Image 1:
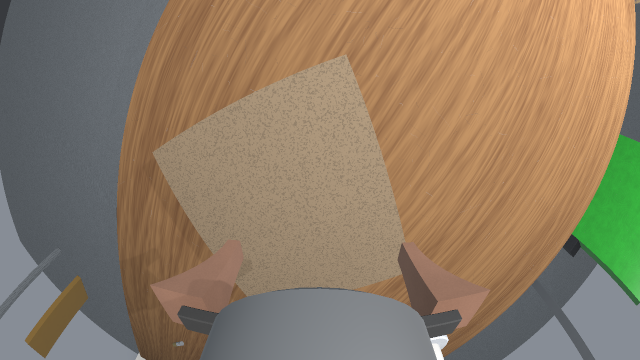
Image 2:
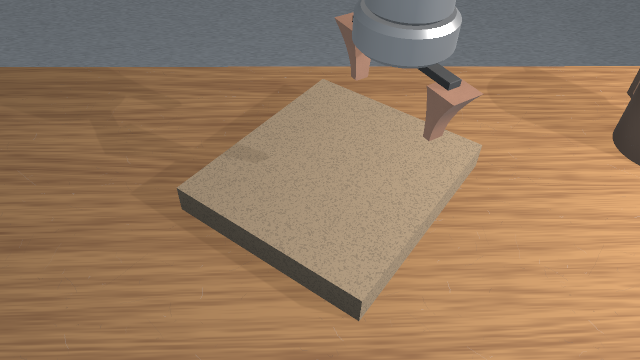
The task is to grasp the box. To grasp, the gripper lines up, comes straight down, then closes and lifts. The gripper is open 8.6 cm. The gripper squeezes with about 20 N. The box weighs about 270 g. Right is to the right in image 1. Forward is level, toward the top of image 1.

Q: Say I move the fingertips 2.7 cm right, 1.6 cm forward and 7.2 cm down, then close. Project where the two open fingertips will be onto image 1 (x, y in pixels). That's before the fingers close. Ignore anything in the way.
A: (300, 174) and (408, 176)

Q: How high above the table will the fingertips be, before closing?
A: 3.0 cm

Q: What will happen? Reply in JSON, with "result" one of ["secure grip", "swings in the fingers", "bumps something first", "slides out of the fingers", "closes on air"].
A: {"result": "closes on air"}
